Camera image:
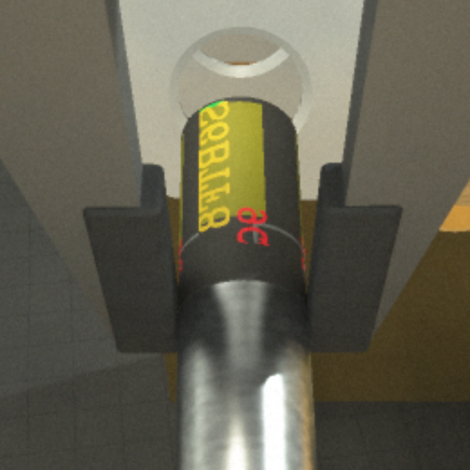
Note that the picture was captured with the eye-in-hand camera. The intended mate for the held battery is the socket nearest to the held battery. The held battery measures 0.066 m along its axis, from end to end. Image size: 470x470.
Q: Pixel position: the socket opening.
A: x=240, y=97
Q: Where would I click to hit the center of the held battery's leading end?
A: x=239, y=141
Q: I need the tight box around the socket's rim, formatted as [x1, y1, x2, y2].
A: [178, 37, 302, 151]
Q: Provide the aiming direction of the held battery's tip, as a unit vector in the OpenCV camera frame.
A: [-0.02, -0.91, 0.41]
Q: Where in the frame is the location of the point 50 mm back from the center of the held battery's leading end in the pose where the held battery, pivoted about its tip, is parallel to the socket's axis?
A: x=239, y=393
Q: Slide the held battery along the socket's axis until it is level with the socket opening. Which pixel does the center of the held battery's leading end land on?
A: x=239, y=122
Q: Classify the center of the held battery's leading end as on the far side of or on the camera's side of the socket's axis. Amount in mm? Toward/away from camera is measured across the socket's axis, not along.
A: far side, 4.3 mm
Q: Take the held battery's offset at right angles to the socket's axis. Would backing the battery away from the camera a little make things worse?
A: Yes
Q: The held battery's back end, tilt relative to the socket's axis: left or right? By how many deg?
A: right, 1 deg
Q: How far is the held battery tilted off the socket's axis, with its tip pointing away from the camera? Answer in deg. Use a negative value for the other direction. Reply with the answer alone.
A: -10
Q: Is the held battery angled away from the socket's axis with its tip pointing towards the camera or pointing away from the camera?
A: towards
